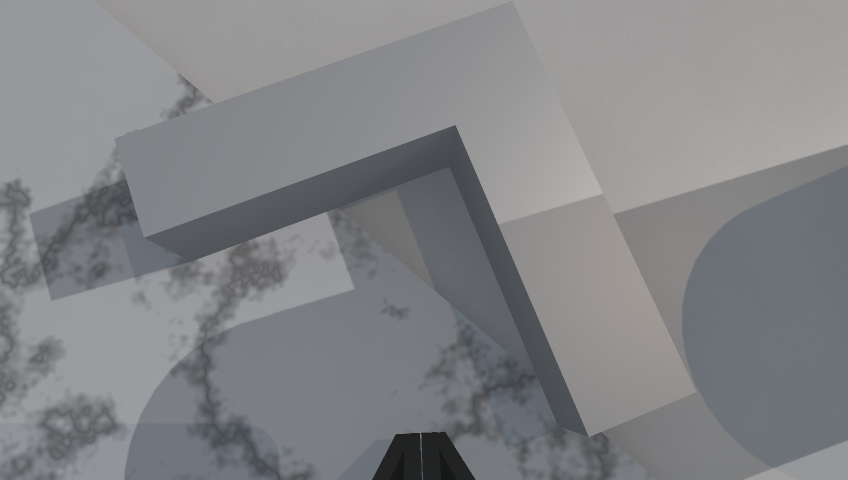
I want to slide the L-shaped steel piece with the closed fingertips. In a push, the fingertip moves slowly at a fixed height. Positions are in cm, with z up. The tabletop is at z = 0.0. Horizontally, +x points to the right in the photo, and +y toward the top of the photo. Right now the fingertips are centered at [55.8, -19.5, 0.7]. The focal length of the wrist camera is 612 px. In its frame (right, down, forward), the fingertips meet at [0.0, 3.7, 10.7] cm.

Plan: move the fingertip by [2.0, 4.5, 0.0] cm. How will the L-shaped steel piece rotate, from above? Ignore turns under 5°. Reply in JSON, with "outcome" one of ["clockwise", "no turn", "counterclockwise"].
{"outcome": "counterclockwise"}

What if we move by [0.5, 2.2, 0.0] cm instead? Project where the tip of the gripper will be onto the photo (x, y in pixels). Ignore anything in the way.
[449, 321]

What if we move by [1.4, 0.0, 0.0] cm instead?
[500, 448]

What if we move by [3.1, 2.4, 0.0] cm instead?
[590, 313]
